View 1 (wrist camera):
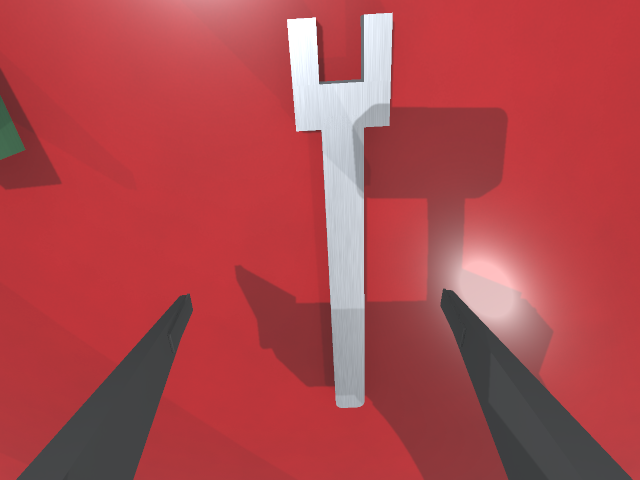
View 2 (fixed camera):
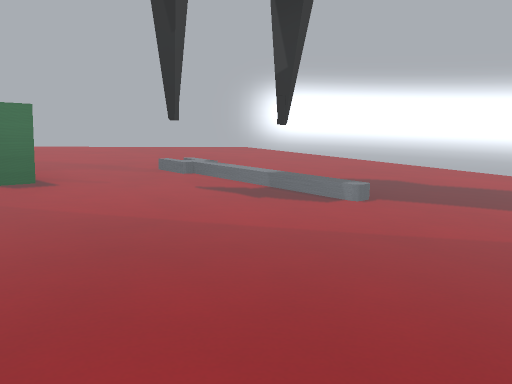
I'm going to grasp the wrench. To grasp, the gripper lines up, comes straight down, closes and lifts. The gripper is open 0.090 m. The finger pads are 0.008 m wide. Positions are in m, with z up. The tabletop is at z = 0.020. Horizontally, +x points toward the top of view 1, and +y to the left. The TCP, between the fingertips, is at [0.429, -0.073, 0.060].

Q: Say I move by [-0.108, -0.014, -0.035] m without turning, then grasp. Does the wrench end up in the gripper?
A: No

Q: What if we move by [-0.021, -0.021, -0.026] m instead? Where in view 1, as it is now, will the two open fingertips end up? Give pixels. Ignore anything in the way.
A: [262, 303] and [464, 299]

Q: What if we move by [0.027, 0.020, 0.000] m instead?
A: [115, 235] and [391, 230]
